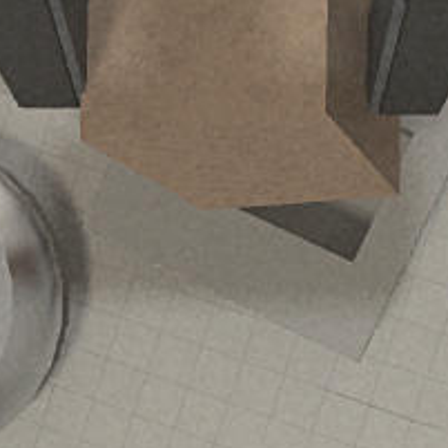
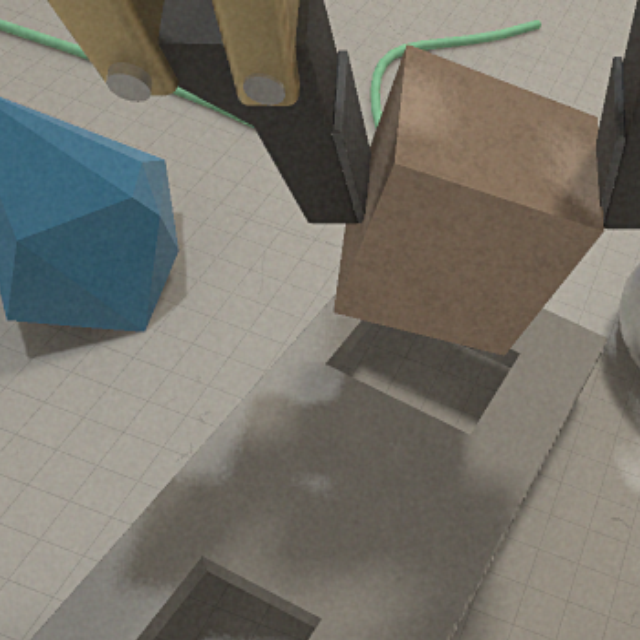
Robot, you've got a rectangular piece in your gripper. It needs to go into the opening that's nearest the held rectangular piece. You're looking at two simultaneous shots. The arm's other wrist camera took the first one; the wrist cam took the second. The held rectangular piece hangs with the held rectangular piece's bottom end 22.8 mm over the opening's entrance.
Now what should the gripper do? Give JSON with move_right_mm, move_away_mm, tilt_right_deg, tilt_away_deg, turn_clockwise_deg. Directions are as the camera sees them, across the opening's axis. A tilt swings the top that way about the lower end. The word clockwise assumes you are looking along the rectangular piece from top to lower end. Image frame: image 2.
{"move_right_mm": 2.0, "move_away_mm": 1.1, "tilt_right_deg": -14, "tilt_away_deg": 7, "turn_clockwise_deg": 26}
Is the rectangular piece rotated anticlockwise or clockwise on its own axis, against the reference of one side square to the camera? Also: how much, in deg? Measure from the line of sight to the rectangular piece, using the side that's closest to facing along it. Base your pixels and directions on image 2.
19° anticlockwise
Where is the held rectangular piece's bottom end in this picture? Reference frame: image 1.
(298, 127)
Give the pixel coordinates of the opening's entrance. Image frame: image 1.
(299, 159)
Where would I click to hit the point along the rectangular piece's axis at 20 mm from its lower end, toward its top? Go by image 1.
(250, 79)
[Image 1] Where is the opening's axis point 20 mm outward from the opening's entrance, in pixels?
(287, 137)
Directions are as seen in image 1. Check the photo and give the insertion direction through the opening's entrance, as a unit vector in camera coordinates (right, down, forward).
[0.13, -0.05, 0.99]
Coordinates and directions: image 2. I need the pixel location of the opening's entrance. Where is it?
(426, 358)
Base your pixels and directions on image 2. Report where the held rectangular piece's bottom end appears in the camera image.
(426, 281)
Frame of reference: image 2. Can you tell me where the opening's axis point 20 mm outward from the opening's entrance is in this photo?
(436, 290)
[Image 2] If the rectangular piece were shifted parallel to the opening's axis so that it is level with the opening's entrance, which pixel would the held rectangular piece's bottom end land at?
(415, 361)
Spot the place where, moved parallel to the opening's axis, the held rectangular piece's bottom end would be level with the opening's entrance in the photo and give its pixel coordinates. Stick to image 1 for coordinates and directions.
(311, 153)
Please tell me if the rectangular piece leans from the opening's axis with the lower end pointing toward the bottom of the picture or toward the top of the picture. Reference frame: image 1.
Down
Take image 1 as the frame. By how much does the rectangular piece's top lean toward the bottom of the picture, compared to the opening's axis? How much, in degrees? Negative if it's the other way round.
-7
